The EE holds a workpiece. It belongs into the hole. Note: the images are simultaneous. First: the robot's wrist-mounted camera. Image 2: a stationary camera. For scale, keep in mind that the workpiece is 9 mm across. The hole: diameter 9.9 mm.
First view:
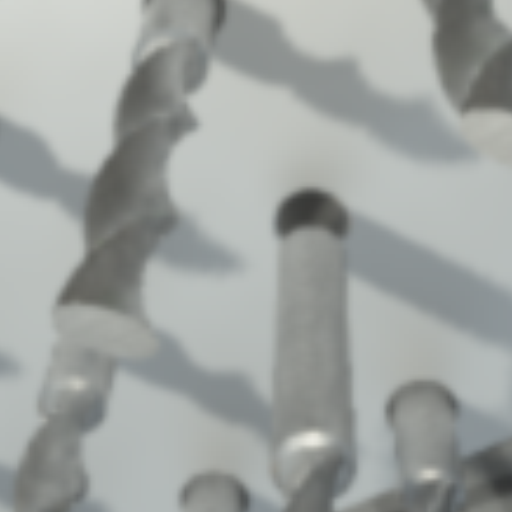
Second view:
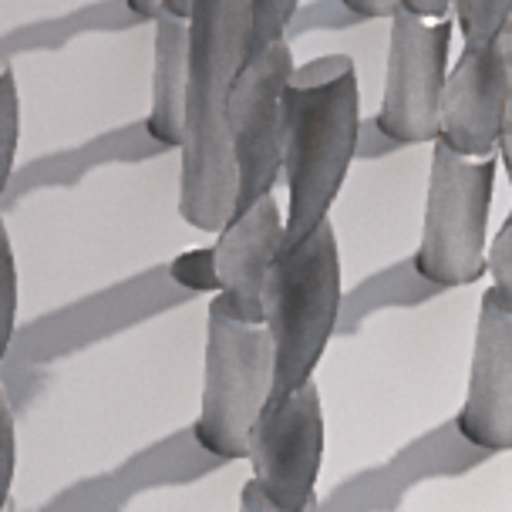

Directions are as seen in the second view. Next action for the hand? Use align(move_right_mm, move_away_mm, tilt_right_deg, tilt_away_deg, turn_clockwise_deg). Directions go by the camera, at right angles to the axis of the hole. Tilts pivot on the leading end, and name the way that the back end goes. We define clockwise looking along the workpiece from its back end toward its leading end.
align(-0.2, 0.1, 0, 0, 0)
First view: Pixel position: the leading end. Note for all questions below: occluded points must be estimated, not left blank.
[311, 253]
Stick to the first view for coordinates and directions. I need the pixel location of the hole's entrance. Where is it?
[311, 223]
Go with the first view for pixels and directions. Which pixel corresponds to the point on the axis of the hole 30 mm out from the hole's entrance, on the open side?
[311, 337]
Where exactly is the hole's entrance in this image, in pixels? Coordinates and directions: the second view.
[205, 267]
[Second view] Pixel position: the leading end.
[210, 215]
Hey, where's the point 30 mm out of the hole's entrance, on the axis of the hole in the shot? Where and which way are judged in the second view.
[217, 90]
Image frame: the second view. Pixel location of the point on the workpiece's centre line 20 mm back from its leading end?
[218, 95]
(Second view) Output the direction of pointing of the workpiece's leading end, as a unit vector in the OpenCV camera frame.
[-0.07, 0.75, 0.66]
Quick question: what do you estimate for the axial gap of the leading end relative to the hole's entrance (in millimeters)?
9.2
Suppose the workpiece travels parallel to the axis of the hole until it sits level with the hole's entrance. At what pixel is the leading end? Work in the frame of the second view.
[207, 267]
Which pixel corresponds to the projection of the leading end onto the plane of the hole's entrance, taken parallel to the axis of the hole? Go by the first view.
[311, 222]
